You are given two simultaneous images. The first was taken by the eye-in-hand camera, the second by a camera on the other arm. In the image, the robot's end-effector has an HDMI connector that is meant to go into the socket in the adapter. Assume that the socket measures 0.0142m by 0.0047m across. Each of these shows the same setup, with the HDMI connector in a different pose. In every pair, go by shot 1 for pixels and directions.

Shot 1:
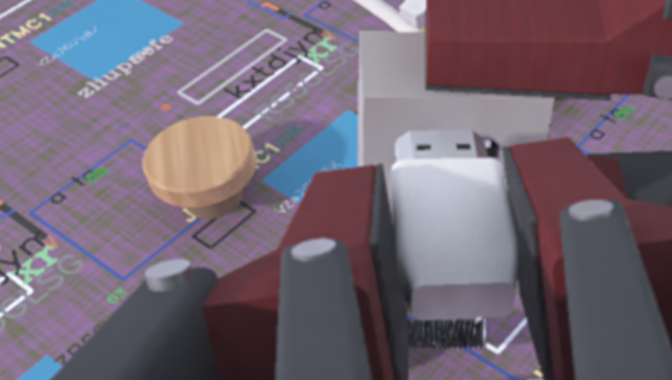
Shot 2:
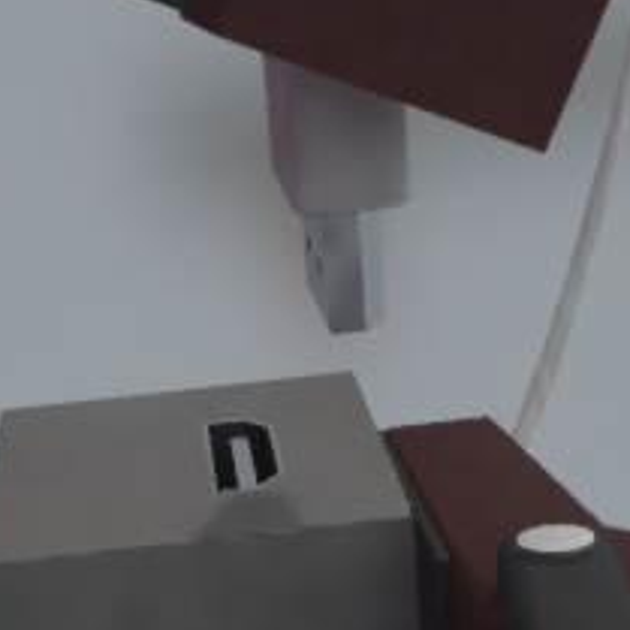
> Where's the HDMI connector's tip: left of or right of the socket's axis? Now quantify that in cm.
0.29 cm left
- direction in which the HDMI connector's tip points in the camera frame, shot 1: [-0.12, -0.72, 0.68]
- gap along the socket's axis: 0.92 cm

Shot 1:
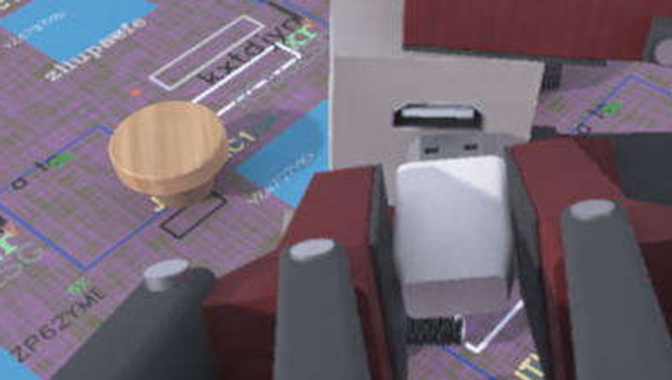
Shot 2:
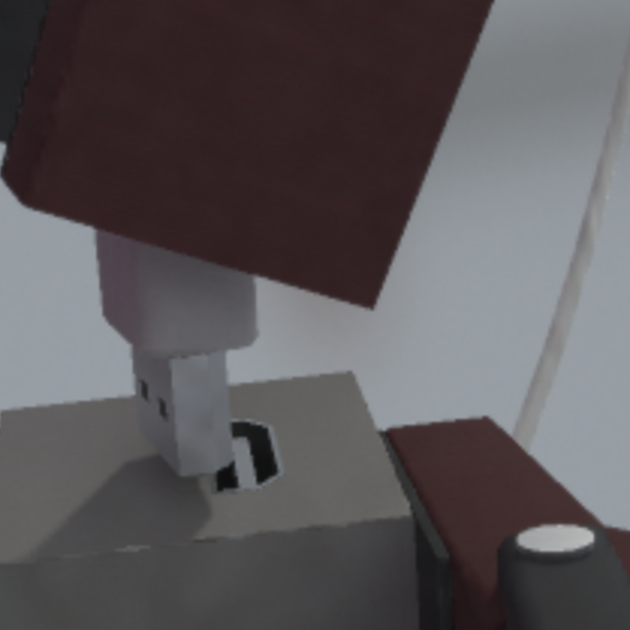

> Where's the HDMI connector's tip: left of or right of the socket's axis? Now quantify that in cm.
0.15 cm right
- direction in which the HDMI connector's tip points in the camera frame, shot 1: [-0.04, -0.69, 0.72]
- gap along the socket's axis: 0.16 cm

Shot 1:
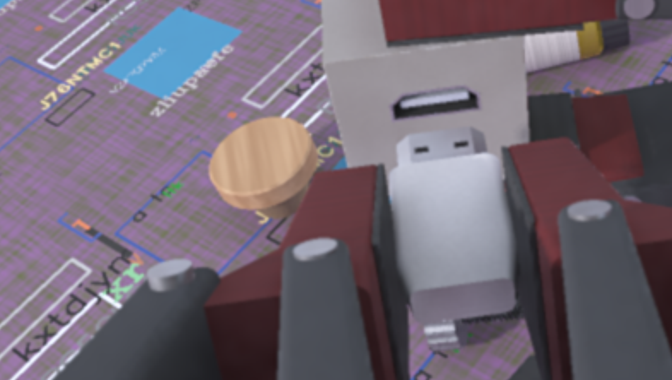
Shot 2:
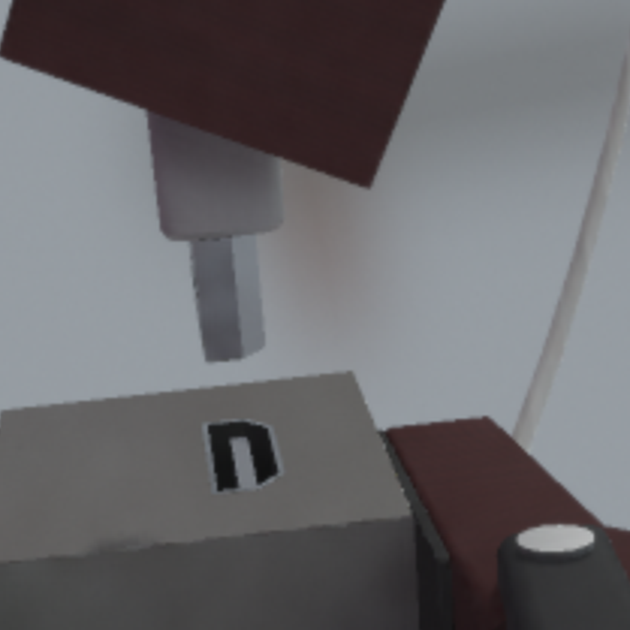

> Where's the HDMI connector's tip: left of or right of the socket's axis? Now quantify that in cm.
0.00 cm
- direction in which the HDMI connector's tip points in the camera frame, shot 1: [-0.12, -0.72, 0.68]
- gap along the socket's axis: 0.97 cm
